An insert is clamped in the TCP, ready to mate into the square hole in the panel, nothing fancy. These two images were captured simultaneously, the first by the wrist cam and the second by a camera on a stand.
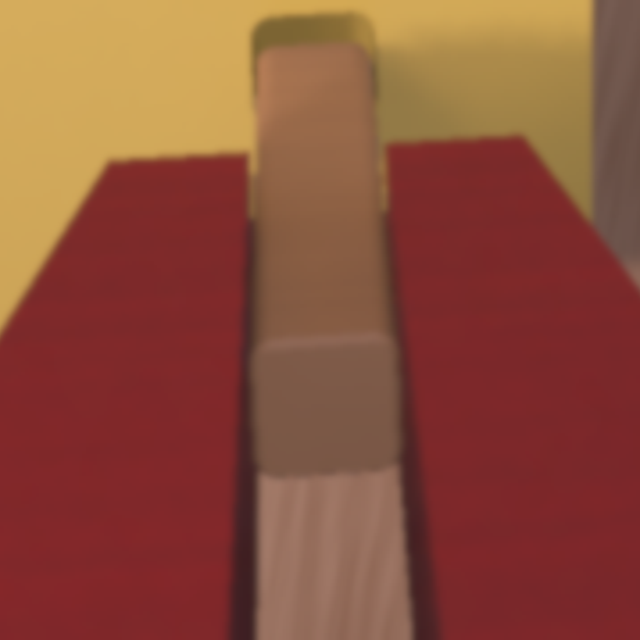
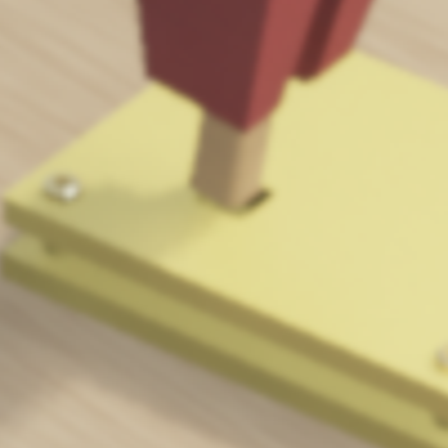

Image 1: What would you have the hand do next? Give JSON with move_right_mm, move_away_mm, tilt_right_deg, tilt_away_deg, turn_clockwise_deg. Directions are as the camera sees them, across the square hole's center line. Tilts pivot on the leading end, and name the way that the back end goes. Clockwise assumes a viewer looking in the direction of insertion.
{"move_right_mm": 0.0, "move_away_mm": -1.5, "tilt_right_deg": 0, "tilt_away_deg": 8, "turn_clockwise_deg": 0}

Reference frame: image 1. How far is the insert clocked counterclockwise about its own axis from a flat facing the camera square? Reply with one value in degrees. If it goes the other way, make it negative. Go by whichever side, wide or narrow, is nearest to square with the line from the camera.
0
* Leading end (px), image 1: [315, 96]
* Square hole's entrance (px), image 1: [314, 69]
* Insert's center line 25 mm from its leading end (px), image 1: [324, 352]
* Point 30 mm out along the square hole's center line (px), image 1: [326, 456]
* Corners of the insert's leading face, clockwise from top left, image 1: [256, 45], [370, 39], [373, 146], [260, 153]
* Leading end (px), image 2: [224, 186]
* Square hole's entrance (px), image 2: [234, 195]
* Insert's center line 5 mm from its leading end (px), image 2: [229, 156]
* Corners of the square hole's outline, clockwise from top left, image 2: [189, 198], [226, 170], [278, 192], [241, 220]
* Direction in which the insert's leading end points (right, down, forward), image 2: [-0.06, 0.80, 0.59]
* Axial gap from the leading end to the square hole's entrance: 1 mm
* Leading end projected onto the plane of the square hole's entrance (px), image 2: [224, 190]
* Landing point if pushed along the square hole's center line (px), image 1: [315, 90]

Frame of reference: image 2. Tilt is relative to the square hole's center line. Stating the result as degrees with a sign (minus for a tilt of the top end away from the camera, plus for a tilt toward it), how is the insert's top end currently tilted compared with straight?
+5°

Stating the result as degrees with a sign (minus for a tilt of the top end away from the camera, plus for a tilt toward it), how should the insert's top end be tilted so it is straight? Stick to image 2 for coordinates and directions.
-5°
